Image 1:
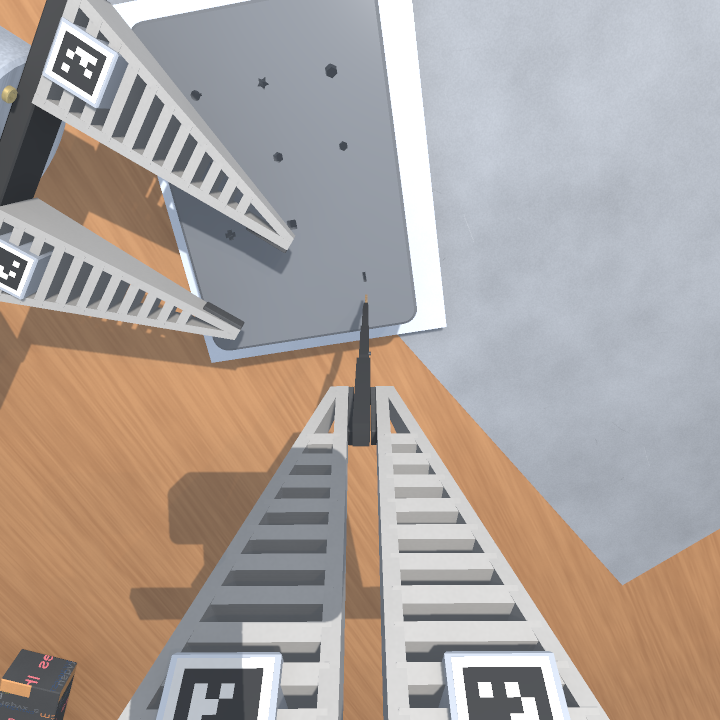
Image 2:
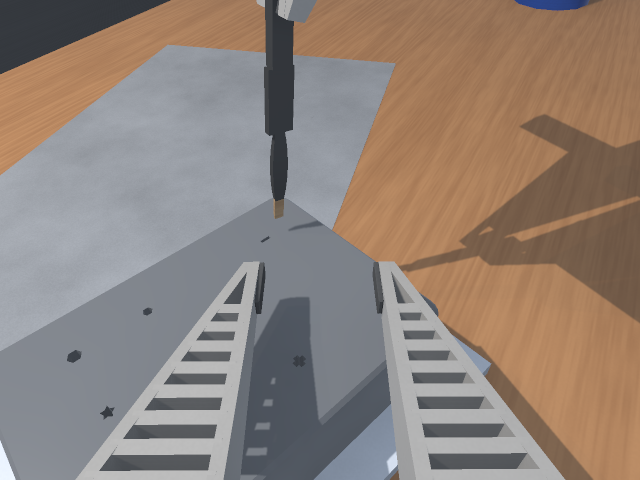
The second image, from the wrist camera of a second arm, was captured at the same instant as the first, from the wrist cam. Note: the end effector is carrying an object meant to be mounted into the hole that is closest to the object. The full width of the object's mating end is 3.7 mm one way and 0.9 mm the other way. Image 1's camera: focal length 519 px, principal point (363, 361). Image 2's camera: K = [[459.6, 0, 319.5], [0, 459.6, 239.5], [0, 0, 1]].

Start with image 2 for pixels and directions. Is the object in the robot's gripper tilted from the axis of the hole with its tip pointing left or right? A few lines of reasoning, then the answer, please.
Tip at (278, 217)
50 mm back along its center line: (279, 89)
If it were straight, that would be at (262, 92)
The difference has a component of 17.2 px right
At about 3.32 px/mm, that's 17.2 / 3.32 = 5.2 mm
Its rear end leans asin(5.2 / 50) = 6° that way, so its tip points left
=> left
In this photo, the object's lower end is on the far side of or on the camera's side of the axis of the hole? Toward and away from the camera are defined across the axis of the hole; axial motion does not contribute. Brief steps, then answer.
Image 2: tip at (278, 217), hole at (265, 239)
Image 1: tip at (366, 298), hole at (364, 277)
Let g be the gap along the axis, d the offset away from image 2's camera, and s the offset to the right in image 2
s ≈ 6.1 mm
In image 2 it looks 7.4 mm out along the axis: 0.73 g + 0.69 d - 0.02 s = 7.4
In image 1 it looks 0.5 mm across the axis (right is positive): 0.91 d - 0.42 s = 0.5
Solving: g = 7.1 mm, d = 3.4 mm
=> far side
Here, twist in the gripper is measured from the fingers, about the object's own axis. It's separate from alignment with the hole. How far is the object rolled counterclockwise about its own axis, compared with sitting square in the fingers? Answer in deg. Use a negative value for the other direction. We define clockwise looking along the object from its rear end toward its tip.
0
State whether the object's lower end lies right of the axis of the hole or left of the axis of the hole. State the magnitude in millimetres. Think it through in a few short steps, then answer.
Tip at (278, 217), hole at (265, 239)
Gap along the axis ≈ 7.2 mm
Pushed straight in, it lands at (280, 230)
Its miss has a component of 16.0 px right
Scale that way ≈ 2.62 px/mm
Offset = 16.0 / 2.62 = 6.1 mm
=> 6.1 mm right
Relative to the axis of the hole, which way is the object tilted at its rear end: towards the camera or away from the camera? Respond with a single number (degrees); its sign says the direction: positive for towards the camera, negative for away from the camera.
-1
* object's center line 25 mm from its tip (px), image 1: (365, 324)
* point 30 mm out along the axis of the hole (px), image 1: (364, 296)
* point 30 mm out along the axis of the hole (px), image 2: (255, 175)
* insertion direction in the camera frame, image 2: [0.04, 0.72, 0.70]
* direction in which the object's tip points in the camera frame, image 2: [-0.06, 0.74, 0.67]
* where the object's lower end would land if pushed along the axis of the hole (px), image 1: (366, 294)
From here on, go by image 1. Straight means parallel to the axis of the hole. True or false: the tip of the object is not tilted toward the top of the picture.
False
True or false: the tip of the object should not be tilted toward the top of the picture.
True
